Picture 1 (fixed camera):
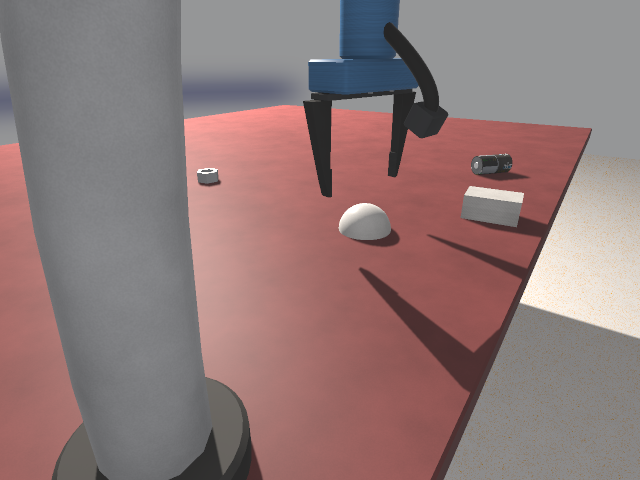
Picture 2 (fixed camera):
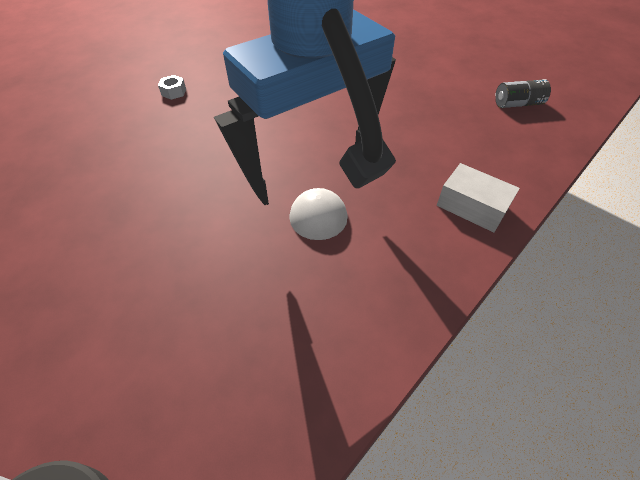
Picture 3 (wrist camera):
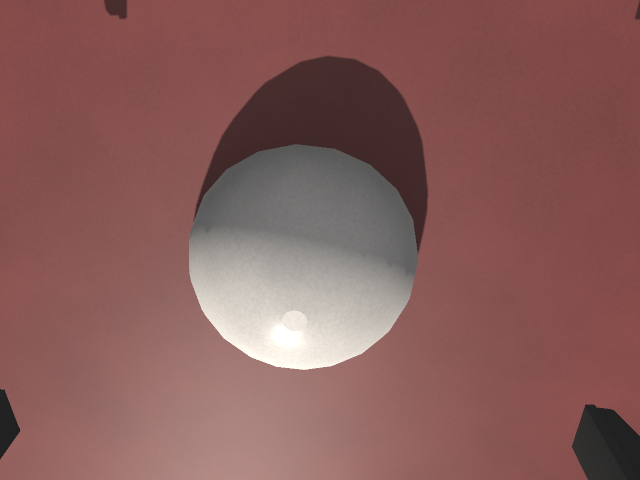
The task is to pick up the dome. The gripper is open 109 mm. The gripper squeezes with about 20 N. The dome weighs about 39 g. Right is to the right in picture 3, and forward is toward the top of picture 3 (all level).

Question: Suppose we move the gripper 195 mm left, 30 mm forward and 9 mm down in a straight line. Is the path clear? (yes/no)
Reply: yes
